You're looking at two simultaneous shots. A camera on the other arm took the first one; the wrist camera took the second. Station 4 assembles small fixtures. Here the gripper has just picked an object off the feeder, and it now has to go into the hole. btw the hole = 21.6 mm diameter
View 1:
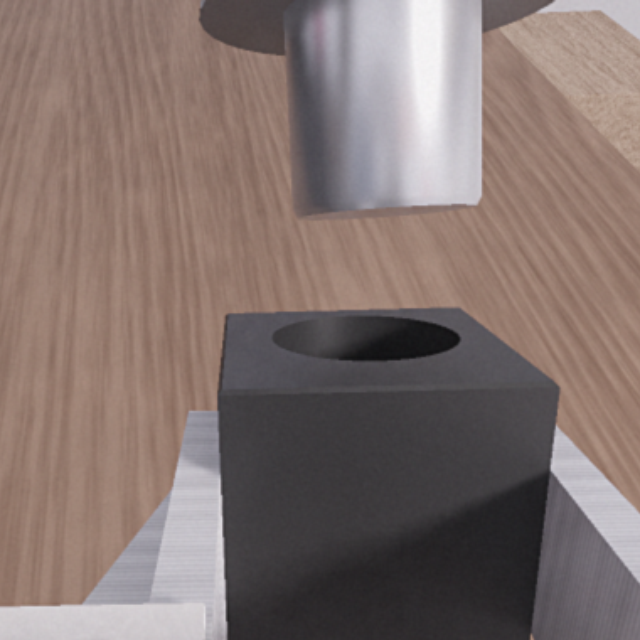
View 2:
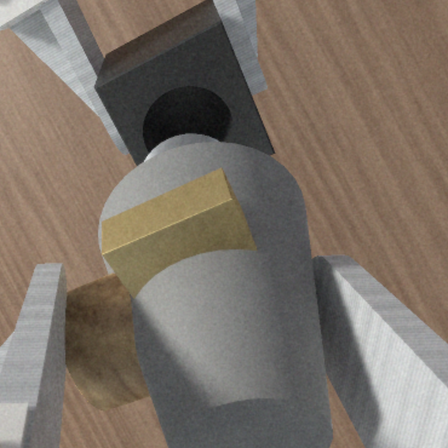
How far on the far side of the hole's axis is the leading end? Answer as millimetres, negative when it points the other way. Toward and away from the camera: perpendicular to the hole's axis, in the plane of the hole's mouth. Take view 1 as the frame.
4.9

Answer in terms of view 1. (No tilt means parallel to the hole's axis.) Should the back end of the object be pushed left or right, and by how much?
Right, 3.3°

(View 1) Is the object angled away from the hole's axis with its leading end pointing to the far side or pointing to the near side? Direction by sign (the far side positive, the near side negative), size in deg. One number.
-8.2

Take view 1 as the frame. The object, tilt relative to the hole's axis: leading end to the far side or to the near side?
Near side
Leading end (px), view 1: (385, 212)
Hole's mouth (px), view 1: (364, 335)
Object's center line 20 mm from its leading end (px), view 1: (380, 26)
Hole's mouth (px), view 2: (187, 130)
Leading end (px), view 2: (186, 174)
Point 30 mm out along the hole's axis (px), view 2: (192, 185)
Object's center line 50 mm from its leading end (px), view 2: (226, 343)
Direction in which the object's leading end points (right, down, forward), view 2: [0.00, -0.64, 0.77]
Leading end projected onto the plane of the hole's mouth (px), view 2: (184, 151)
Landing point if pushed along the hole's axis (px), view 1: (381, 326)
